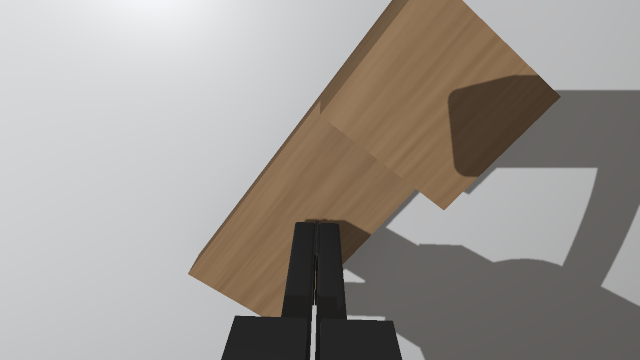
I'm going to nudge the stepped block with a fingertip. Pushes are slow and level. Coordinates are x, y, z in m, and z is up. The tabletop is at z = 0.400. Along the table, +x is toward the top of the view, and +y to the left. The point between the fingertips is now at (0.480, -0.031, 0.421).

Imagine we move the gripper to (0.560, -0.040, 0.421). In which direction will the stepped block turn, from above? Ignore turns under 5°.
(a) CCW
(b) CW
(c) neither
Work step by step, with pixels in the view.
The push goes from (316, 245) to (340, 46).
In the view, it goes mostly up.
The center of mass is at (359, 158). Projected to the push's height, it's at (361, 163).
The push's line passes left of the center of mass.
Pushing up, left of the center of mass, turns it clockwise.
Answer: b

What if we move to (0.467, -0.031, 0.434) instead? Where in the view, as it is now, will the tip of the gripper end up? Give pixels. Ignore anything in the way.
(316, 289)

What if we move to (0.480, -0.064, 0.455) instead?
(410, 301)
